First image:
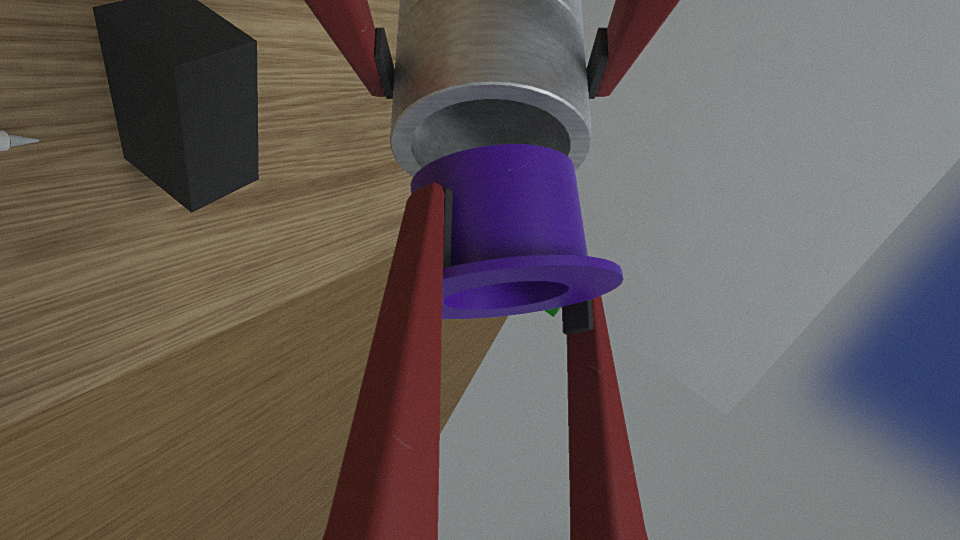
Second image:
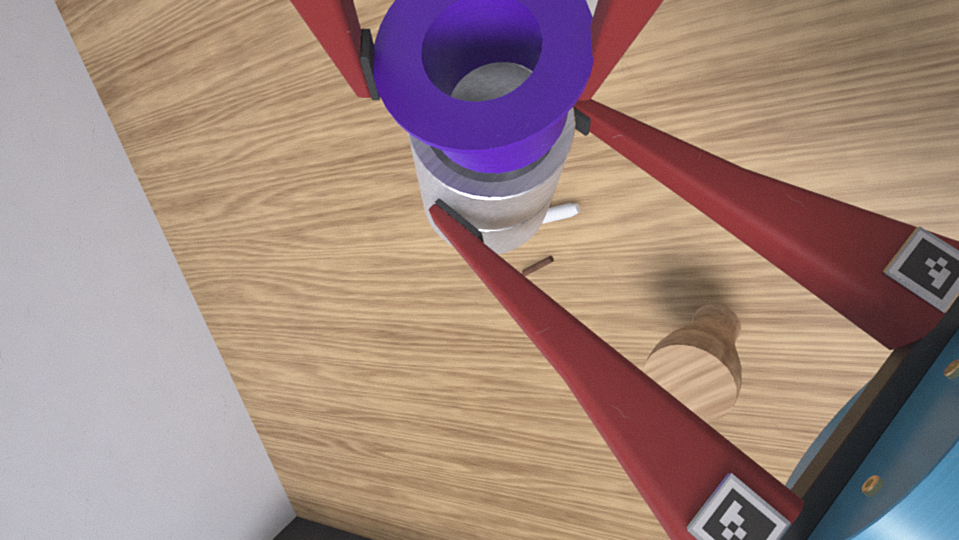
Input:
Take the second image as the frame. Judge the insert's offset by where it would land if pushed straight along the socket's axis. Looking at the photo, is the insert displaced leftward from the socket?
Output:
No
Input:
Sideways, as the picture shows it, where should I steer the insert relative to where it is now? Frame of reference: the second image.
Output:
Further left
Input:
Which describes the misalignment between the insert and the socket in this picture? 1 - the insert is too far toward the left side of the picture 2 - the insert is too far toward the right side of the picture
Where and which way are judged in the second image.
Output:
2
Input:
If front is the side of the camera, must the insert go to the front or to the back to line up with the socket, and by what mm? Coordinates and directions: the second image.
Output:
To the back, 1.7 mm.
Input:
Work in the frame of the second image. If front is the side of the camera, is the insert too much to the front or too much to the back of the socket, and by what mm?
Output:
Too much to the front, 1.7 mm.
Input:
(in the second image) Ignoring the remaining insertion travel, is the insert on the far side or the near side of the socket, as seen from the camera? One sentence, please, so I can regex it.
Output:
It is on the near side.
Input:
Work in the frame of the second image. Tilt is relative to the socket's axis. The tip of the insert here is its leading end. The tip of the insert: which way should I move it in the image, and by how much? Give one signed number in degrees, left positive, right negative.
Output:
11°
